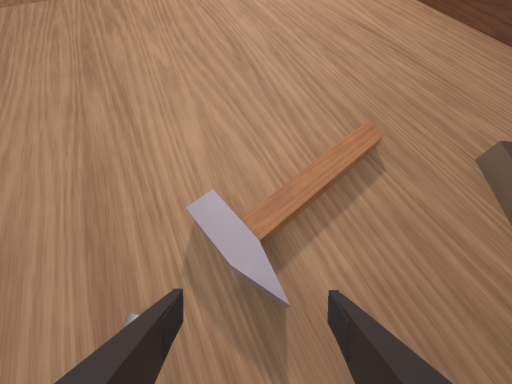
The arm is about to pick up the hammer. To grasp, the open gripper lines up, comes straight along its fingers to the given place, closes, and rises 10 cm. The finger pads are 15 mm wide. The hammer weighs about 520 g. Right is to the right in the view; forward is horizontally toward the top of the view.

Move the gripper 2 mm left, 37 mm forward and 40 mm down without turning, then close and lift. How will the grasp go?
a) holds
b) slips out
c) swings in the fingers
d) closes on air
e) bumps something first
a

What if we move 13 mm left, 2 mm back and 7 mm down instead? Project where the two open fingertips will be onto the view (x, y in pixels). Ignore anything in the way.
(163, 309) and (301, 310)

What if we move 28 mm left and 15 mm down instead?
(142, 307) and (272, 308)
